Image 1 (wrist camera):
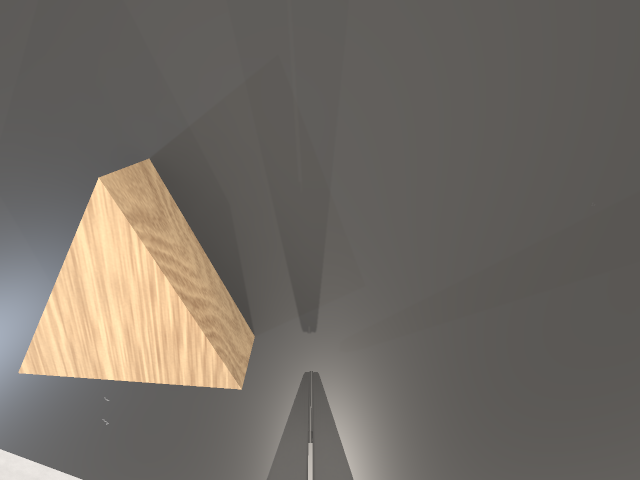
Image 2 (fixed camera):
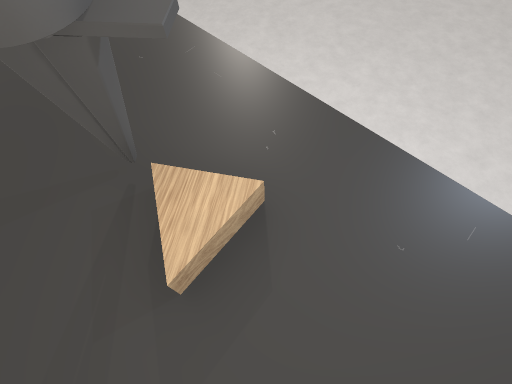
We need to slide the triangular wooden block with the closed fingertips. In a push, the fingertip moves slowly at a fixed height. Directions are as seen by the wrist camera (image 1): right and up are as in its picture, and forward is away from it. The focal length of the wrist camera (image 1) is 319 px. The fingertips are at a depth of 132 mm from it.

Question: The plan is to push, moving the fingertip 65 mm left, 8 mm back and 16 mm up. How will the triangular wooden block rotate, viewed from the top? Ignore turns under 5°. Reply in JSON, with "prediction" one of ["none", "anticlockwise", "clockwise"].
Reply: {"prediction": "none"}
